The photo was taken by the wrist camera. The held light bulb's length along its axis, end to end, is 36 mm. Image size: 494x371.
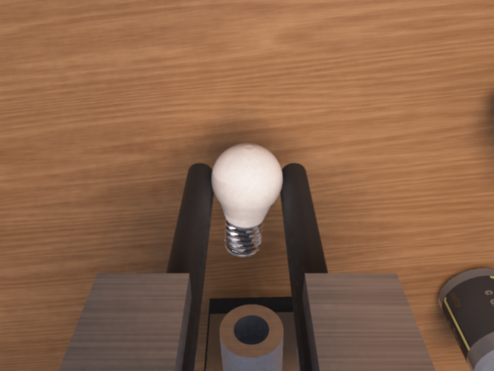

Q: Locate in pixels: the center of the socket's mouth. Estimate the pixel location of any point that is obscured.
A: (251, 329)

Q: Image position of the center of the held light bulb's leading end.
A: (242, 245)

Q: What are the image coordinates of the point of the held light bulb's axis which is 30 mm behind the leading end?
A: (248, 164)

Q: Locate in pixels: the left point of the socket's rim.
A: (233, 330)

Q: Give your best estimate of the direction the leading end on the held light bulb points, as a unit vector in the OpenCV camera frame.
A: [-0.06, 0.85, 0.53]

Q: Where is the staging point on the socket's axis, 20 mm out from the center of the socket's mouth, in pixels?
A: (250, 292)

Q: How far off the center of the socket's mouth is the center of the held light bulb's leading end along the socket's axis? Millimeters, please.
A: 41 mm

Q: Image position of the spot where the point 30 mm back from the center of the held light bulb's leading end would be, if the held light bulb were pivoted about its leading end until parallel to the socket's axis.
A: (239, 166)

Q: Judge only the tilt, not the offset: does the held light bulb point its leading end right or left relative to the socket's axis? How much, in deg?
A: Left, 5°

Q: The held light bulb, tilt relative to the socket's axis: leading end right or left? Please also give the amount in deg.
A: Left, 5°

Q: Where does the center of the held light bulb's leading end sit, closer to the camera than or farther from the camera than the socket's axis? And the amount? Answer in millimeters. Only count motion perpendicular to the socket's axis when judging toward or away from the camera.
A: Farther, 1 mm

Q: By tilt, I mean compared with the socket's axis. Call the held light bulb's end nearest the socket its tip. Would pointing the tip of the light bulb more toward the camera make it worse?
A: Yes

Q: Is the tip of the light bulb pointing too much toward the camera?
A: Yes
